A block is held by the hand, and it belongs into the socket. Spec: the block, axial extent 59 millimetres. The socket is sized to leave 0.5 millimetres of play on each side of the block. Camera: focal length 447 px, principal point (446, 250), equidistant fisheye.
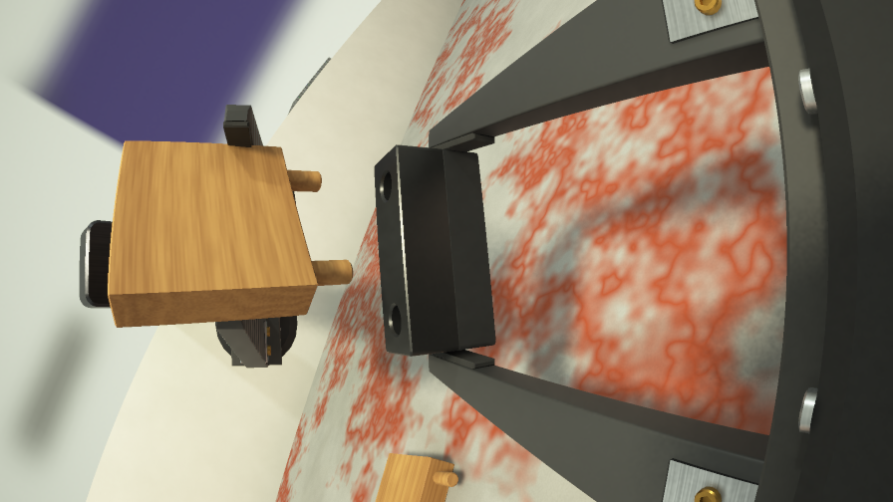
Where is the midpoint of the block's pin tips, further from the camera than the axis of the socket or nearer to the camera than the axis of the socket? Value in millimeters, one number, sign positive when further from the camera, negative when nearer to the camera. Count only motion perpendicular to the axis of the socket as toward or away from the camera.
17
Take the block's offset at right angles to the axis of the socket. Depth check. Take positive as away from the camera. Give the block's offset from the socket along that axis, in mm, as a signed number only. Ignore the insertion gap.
+17
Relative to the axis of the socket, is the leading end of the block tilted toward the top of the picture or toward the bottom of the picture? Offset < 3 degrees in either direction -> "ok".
ok
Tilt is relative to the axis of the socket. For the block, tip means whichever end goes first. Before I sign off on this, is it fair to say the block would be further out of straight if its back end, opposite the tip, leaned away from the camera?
No
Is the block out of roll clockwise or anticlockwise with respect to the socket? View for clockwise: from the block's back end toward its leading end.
anticlockwise
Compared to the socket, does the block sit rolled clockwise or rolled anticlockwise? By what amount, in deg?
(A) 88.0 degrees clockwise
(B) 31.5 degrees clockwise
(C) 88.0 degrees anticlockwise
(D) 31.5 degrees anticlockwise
D
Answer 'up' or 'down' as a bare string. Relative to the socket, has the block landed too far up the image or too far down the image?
up
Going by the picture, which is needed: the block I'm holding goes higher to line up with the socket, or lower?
lower
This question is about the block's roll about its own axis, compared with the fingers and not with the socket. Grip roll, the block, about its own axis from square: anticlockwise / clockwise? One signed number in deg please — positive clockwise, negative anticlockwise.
-32.0
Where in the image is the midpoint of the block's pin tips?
(332, 223)
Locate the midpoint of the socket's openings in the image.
(389, 251)
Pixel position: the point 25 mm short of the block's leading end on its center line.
(244, 222)
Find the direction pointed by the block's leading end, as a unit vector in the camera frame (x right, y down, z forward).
[0.81, -0.02, 0.59]
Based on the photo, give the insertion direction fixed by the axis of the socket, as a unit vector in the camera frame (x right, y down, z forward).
[0.88, -0.01, 0.47]
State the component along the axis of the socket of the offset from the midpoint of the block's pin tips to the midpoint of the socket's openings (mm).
11 mm
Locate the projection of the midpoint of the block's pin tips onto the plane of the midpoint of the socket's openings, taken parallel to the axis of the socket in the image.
(368, 223)
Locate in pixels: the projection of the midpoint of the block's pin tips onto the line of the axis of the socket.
(348, 252)
